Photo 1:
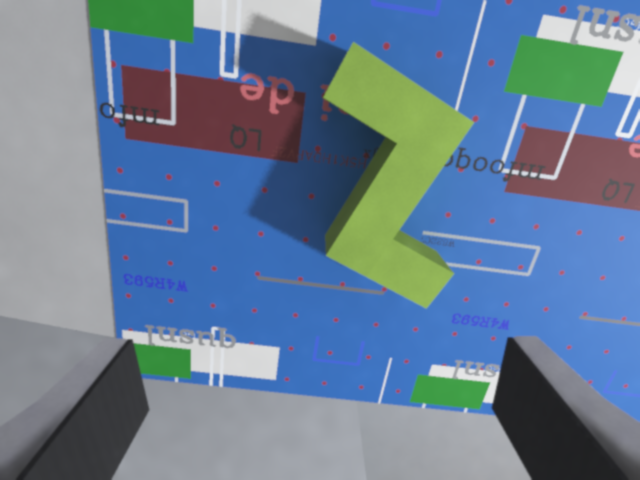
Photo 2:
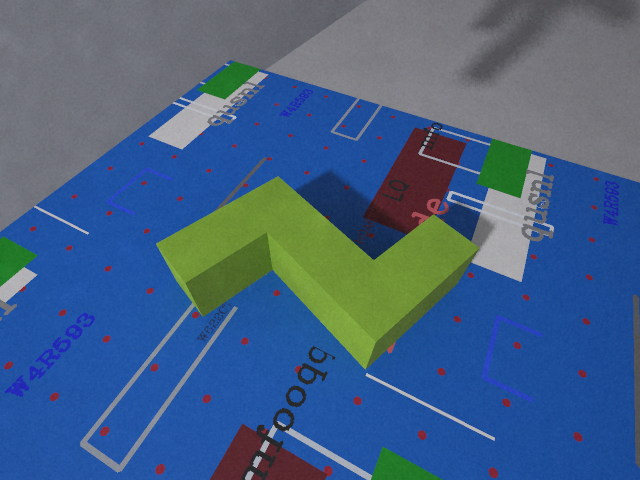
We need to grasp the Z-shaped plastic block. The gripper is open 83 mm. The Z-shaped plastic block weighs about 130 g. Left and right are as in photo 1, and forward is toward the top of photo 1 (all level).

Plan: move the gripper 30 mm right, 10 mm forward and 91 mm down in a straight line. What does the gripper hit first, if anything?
Nothing
